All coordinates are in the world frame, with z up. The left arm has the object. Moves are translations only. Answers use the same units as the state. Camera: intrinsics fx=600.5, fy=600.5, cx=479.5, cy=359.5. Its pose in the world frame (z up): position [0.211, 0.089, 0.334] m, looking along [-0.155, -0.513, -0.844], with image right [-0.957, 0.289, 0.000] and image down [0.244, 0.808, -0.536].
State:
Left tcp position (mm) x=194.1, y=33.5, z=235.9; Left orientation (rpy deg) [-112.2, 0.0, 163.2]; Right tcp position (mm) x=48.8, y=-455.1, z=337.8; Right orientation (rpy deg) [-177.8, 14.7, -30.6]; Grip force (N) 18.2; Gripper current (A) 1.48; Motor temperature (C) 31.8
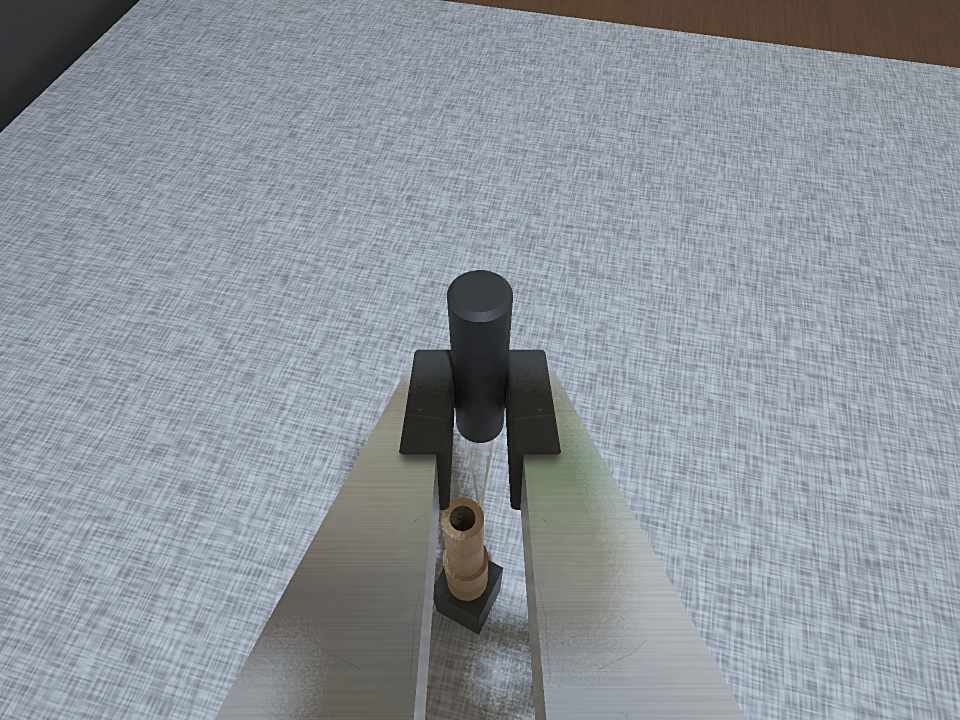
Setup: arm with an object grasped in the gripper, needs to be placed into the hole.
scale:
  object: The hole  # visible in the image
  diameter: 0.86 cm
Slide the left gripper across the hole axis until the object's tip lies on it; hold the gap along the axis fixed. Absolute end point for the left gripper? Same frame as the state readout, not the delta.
x=197.6, y=25.3, z=235.9

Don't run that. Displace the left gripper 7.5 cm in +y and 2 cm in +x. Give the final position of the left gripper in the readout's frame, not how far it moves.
x=214.1, y=108.5, z=235.9
